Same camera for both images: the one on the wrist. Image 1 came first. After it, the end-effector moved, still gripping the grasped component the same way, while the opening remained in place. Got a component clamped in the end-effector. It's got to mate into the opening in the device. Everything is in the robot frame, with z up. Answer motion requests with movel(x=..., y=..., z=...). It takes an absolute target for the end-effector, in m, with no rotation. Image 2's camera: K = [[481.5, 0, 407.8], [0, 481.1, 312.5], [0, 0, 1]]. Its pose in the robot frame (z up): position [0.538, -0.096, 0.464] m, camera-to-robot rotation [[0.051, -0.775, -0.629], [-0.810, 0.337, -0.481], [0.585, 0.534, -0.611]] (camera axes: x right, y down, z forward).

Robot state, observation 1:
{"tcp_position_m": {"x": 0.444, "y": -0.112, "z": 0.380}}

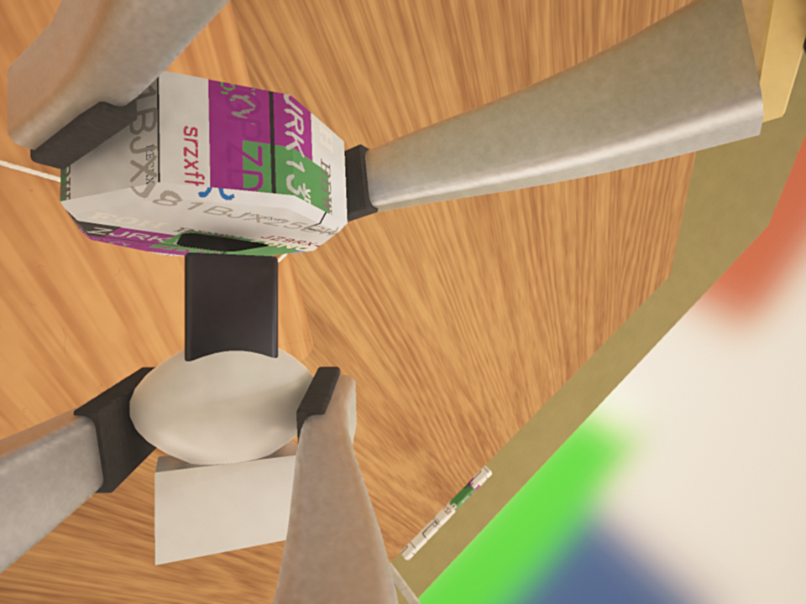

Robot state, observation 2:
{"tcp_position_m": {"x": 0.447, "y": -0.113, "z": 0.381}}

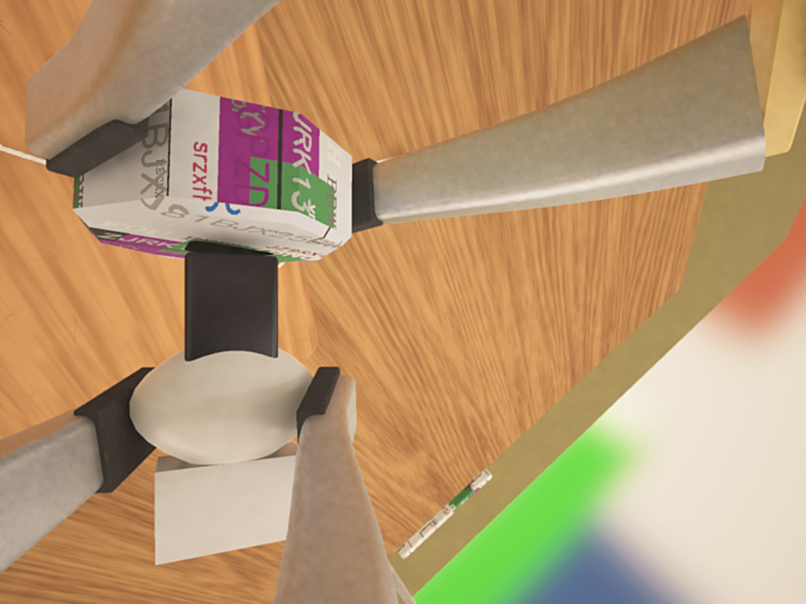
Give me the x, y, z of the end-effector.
{"x": 0.447, "y": -0.113, "z": 0.381}
